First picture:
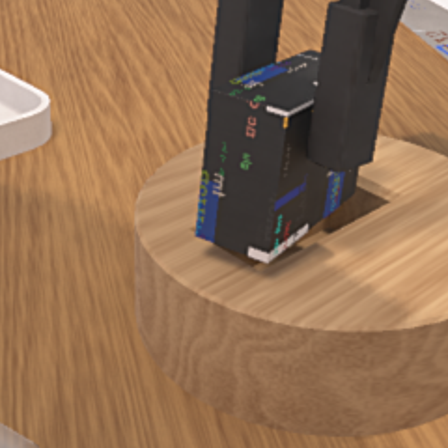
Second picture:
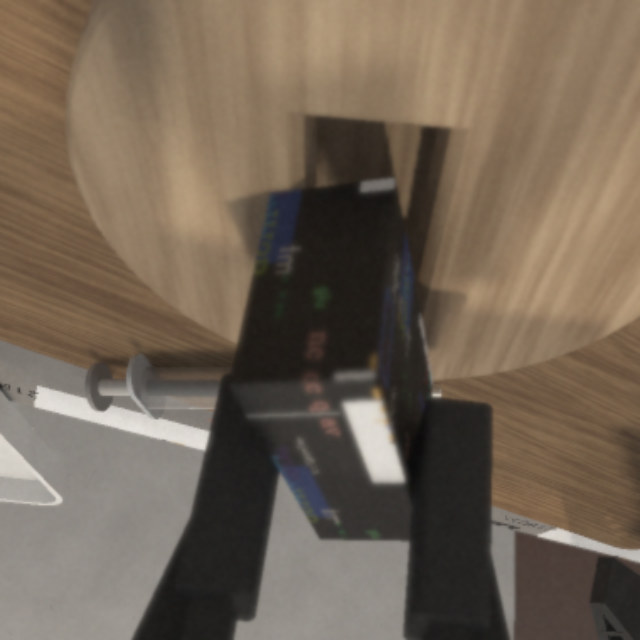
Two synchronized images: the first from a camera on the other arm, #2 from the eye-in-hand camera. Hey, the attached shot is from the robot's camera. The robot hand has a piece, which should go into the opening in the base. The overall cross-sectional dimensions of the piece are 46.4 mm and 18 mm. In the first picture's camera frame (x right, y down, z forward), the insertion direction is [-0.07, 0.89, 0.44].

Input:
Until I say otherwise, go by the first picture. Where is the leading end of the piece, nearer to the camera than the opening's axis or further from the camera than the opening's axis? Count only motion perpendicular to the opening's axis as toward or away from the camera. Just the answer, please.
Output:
Nearer

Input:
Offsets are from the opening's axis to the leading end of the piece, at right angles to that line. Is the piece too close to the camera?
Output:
Yes.

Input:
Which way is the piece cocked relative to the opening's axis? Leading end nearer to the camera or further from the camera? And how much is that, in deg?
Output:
5.3° nearer

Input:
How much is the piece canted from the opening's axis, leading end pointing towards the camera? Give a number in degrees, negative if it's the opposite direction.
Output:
+5.3

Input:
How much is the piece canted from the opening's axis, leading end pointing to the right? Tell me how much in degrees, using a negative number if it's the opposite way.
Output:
-3.4

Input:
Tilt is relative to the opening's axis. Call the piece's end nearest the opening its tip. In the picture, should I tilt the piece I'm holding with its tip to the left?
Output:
No

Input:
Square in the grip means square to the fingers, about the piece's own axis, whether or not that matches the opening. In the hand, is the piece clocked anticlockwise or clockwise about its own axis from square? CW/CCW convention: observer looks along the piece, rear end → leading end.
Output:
Anticlockwise

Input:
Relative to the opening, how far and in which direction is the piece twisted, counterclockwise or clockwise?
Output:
It's twisted 15.3° counterclockwise.

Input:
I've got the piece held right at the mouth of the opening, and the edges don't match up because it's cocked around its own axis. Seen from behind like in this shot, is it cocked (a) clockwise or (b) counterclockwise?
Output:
b

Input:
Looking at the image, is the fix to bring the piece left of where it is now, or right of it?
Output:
The fix is to bring it right.

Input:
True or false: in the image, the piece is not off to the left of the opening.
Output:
False
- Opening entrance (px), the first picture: (301, 211)
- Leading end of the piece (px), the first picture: (280, 213)
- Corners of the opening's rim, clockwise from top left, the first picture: (201, 229), (334, 168), (391, 195), (260, 264)
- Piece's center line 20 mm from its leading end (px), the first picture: (292, 134)
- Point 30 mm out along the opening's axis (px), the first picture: (310, 97)
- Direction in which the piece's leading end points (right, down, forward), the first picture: [-0.13, 0.92, 0.36]
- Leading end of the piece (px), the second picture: (363, 297)
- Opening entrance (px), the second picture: (363, 252)
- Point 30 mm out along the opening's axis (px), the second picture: (345, 423)
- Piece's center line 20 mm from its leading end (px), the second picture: (350, 397)
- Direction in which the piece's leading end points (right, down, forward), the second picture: [0.12, -0.87, 0.47]
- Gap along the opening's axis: 2.8 mm
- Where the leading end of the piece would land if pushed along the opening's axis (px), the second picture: (364, 284)
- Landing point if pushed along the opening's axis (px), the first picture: (280, 223)

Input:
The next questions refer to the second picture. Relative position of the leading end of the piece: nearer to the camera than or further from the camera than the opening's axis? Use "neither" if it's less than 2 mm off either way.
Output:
Further

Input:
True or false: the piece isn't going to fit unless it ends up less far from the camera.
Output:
True
